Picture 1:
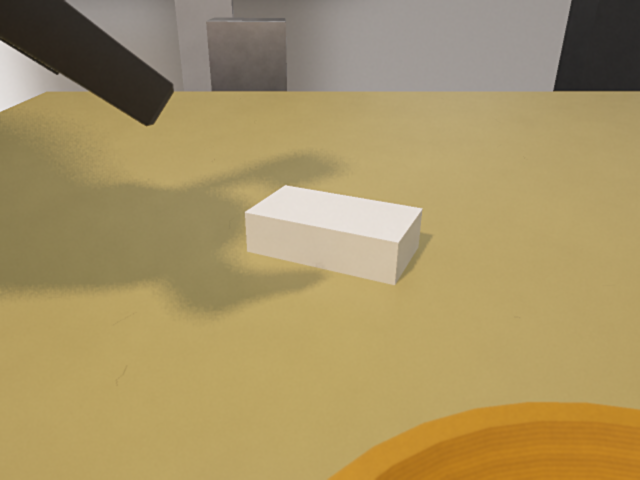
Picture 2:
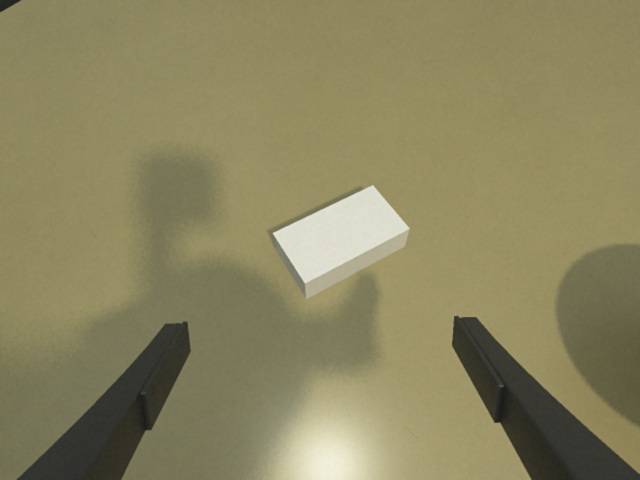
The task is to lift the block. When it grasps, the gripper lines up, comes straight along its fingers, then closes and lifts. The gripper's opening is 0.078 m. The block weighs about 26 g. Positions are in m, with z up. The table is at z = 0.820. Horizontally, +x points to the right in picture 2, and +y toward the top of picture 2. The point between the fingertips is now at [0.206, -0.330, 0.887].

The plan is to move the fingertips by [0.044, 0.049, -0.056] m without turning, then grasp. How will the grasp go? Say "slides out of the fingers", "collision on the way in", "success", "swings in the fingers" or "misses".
collision on the way in
